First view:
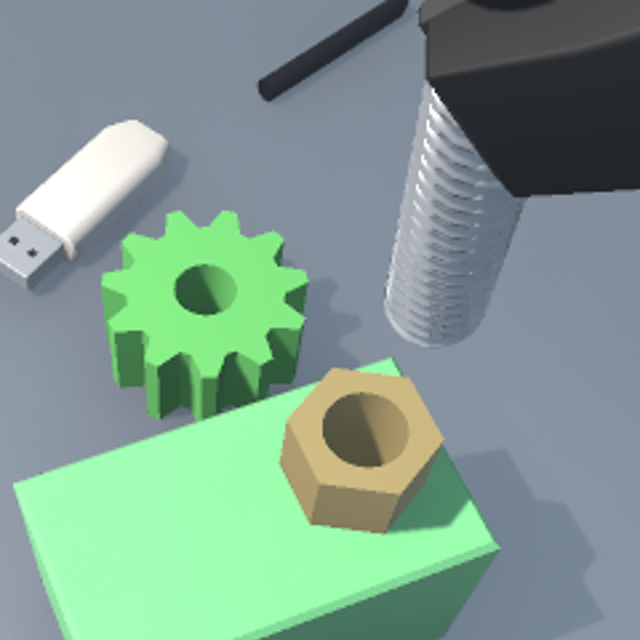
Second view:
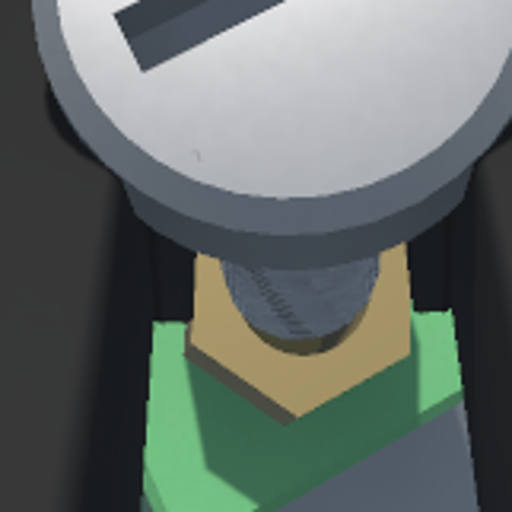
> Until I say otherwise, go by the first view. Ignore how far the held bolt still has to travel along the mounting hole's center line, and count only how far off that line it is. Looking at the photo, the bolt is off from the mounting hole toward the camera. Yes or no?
Yes

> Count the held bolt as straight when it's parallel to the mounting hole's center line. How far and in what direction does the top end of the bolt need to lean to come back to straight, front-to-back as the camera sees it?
8° away from the camera

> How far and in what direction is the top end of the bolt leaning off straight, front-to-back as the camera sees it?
8° toward the camera

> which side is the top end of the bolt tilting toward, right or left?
left

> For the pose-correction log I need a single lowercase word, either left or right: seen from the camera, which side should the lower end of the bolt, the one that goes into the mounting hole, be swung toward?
left

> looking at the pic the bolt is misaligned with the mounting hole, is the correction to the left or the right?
to the left

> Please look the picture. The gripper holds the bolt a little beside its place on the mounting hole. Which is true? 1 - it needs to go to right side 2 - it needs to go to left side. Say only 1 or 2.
2
